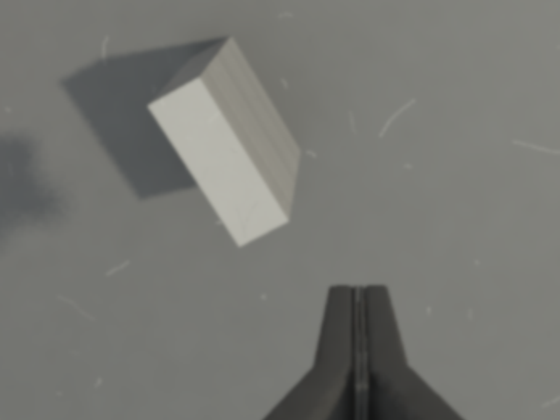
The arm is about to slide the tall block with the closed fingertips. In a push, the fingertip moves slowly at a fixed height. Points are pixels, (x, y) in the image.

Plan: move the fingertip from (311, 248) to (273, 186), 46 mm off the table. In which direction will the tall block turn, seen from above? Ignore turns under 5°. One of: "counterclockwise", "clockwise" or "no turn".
no turn
